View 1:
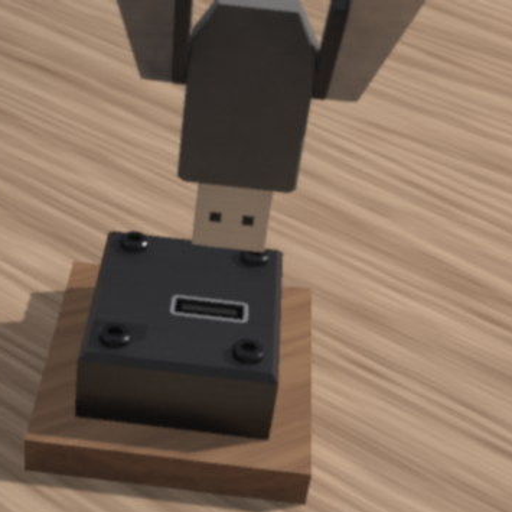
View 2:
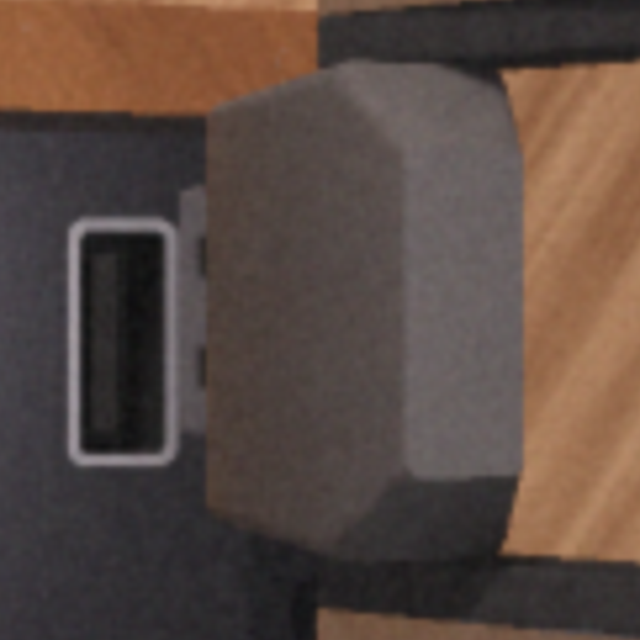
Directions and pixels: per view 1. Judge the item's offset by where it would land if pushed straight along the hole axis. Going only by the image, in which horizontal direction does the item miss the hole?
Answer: Rightward
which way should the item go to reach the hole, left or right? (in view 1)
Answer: left
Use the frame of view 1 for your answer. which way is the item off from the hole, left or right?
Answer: right
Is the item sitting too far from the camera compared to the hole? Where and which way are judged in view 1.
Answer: No
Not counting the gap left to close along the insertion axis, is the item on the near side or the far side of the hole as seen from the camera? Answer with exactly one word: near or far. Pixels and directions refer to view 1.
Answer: near
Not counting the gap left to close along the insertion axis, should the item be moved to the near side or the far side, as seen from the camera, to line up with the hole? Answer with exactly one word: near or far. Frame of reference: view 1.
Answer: far
